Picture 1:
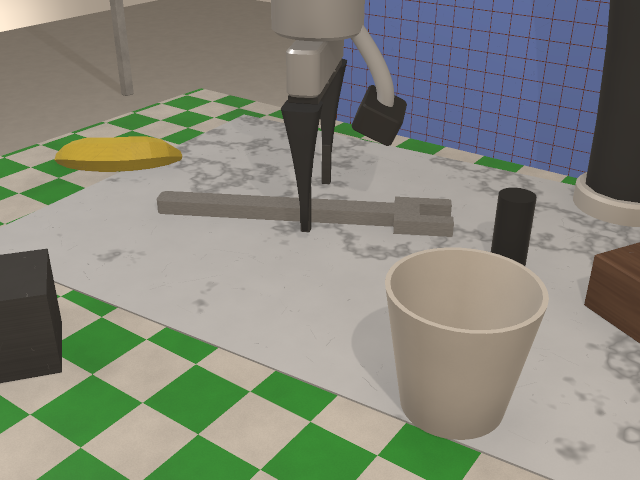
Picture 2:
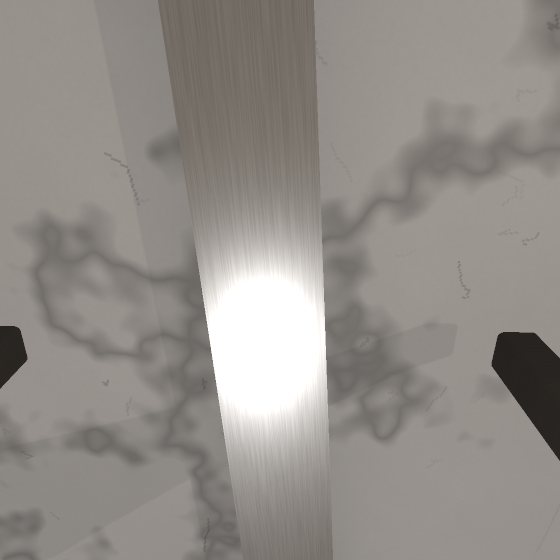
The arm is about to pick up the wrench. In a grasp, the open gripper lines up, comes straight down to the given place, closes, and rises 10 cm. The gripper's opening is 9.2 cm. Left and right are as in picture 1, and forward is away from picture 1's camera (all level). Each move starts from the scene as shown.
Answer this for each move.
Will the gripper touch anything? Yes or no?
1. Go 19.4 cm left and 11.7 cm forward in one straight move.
Yes
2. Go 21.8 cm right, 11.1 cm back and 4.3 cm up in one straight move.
No
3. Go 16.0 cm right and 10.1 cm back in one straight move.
Yes
